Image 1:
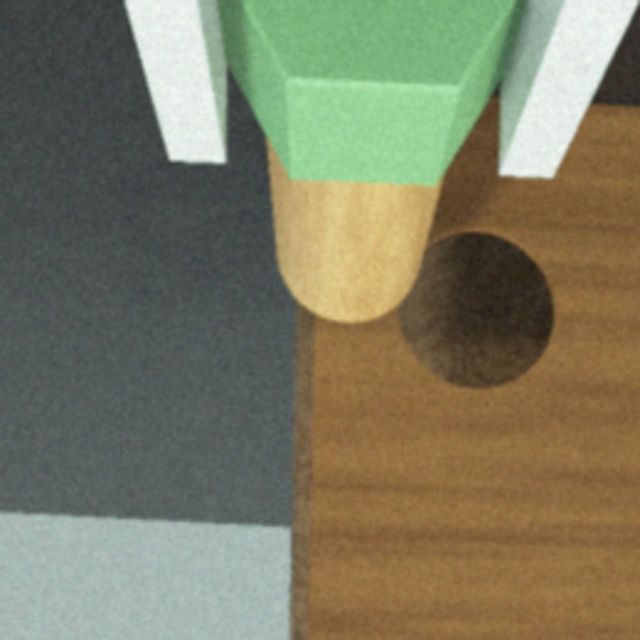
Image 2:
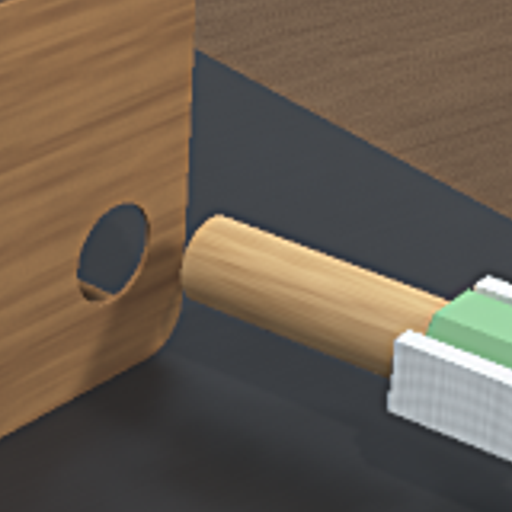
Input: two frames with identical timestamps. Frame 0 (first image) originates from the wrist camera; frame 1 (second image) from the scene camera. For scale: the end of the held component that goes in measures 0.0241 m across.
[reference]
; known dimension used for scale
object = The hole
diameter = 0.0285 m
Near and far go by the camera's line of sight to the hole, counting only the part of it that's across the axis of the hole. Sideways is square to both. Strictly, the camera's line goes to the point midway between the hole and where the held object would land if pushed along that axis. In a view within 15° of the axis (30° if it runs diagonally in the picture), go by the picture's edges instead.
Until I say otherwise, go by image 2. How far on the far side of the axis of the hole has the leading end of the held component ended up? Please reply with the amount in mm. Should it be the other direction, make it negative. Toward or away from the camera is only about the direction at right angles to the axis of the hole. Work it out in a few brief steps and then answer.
Image 2: tip at [208, 258], hole at [114, 254]
Image 1: tip at [349, 249], hole at [477, 308]
Let g be the gap along the axis, d the offset away from image 2's camera, and s the offset downward in image 2
s ≈ -8.9 mm
In image 2 it looks 23.6 mm out along the axis: 0.81 g + 0.59 d + 0.01 s = 23.6
In image 1 it looks -23.0 mm across the axis (right is positive): -1.0 d + 0.03 s = -23.0
Solving: g = 12.7 mm, d = 22.7 mm
Answer: 22.7
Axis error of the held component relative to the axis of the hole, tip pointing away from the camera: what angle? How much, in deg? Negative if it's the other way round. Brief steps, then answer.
Tip at [208, 258]
50 mm back along its center line: [361, 318]
If it were straight, that would be at [355, 321]
The difference has a component of 4.1 px away from the camera
At about 1.92 px/mm, that's 4.1 / 1.92 = 2.1 mm
Its tail end leans asin(2.1 / 50) = 2° that way, so its tip points toward the camera
Answer: -2
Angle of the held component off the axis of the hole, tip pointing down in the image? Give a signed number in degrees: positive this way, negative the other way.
2
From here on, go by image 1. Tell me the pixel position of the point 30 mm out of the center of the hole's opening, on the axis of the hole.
[508, 262]
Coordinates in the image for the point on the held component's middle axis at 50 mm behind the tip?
[358, 140]
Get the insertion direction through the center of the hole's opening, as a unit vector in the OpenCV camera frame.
[-0.12, 0.00, 0.99]
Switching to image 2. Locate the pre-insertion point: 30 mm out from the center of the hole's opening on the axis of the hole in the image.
[200, 292]
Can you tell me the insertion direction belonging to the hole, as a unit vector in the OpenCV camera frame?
[-0.80, -0.29, 0.52]
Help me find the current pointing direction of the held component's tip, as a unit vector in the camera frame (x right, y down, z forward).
[-0.83, -0.27, 0.48]
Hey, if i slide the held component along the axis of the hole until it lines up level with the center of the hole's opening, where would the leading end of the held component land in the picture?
[173, 243]
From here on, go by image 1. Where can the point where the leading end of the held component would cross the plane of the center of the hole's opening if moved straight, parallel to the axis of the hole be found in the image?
[343, 270]
